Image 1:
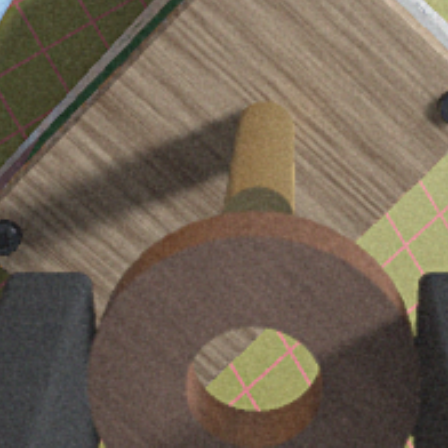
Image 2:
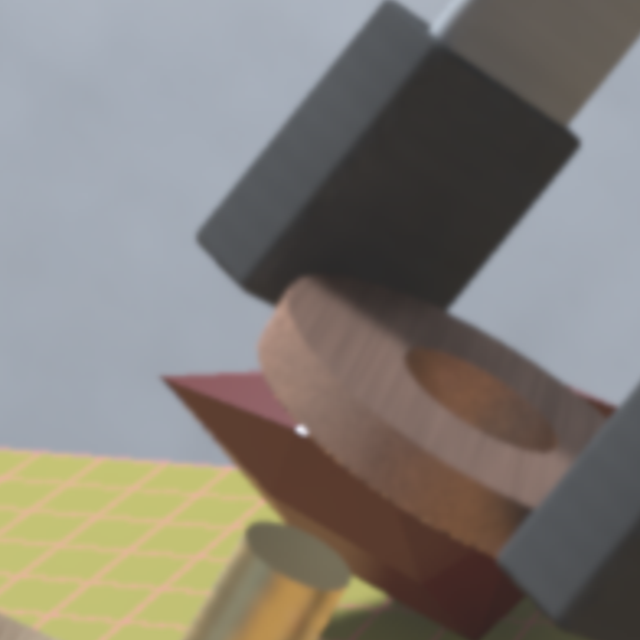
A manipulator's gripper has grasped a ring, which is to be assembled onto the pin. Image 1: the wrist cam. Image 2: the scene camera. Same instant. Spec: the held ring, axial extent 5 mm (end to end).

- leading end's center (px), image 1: [256, 354]
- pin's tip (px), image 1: [258, 221]
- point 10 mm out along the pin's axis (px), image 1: [254, 265]
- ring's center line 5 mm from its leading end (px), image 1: [254, 386]
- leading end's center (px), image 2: [450, 448]
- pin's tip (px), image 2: [298, 555]
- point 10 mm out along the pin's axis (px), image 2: [355, 459]
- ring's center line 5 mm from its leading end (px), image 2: [480, 402]
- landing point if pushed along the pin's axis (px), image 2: [383, 559]
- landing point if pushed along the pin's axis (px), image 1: [260, 292]
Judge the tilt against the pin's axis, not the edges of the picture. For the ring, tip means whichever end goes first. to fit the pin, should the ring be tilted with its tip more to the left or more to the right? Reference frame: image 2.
right
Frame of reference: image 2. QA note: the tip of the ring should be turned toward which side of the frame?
Right
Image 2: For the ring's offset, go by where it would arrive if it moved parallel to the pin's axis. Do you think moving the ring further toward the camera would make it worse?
No
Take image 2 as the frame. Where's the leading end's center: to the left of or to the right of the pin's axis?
right
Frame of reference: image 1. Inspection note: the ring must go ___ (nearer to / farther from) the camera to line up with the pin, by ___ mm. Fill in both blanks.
Nearer to, 10 mm
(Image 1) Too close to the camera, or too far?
Too far.
